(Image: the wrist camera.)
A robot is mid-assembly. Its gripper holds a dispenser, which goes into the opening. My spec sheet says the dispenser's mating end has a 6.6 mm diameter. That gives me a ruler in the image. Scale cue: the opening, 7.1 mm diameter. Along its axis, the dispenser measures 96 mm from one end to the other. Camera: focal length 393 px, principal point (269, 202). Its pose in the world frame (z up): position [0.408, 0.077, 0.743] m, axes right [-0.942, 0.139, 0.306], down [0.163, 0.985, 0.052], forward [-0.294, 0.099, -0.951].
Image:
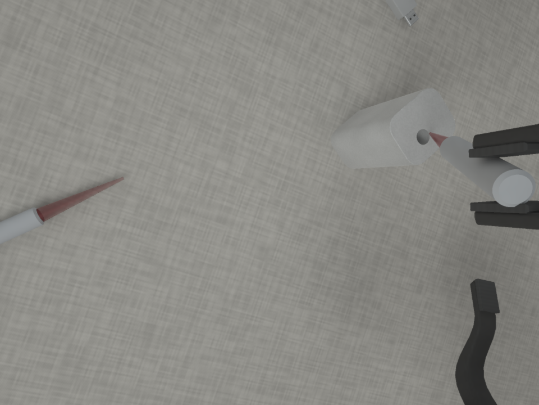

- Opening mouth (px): (423, 136)
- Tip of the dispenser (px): (430, 133)
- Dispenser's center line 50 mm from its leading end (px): (459, 153)
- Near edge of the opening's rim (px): (416, 137)
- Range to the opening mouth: 19.4 cm
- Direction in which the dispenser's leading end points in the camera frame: [0.19, -0.29, 0.94]
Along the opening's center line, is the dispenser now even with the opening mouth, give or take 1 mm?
Yes
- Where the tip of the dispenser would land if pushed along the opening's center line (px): (429, 133)
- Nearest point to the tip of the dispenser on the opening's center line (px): (423, 136)
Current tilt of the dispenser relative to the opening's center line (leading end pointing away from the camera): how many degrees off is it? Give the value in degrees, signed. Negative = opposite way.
31
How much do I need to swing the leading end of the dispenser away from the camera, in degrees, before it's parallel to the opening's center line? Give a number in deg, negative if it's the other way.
-31
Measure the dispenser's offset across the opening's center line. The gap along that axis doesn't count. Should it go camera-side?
Yes.
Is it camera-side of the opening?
No.
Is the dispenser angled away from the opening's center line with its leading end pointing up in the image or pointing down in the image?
Up
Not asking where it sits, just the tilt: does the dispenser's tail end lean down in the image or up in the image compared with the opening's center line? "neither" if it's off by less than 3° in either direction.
Down
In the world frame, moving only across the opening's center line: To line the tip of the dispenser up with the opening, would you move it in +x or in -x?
+x
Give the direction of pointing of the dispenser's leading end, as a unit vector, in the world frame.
[-0.50, -0.17, -0.85]
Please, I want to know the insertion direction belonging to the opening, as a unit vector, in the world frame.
[0.00, 0.00, -1.00]
